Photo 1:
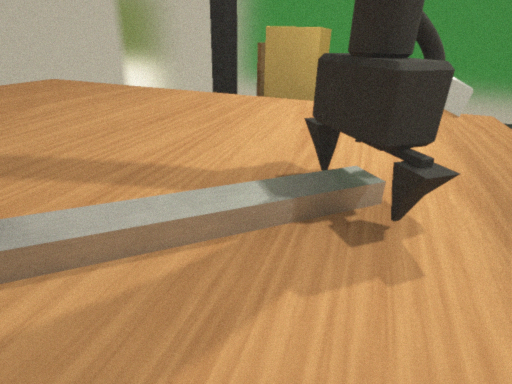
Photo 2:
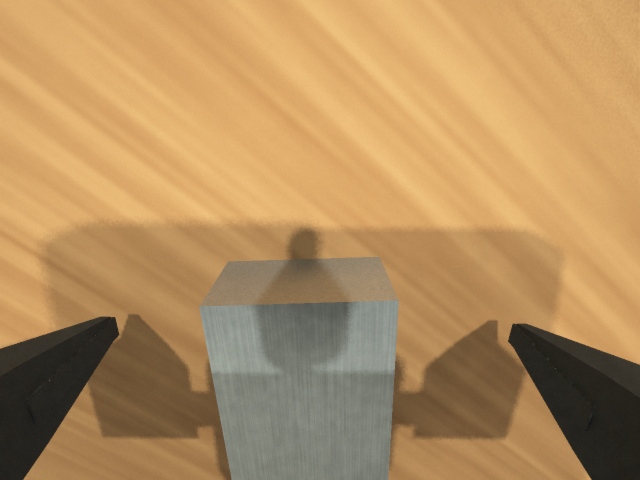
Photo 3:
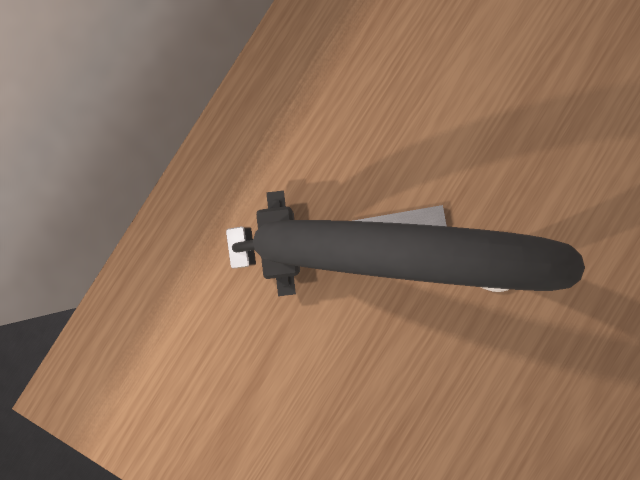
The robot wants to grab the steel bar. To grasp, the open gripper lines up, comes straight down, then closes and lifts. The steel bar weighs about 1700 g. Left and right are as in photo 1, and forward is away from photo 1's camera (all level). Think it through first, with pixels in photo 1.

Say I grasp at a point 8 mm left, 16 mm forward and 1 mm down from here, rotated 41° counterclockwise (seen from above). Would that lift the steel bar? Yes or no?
Open fingertips: (291, 173) and (397, 197)
Their height above the table: 5 mm
Way in: clear.
The fingers overlap it by 16 mm from their tips.
They meet a corner or a slope.
That's too steep for friction to hold.
Answer: No
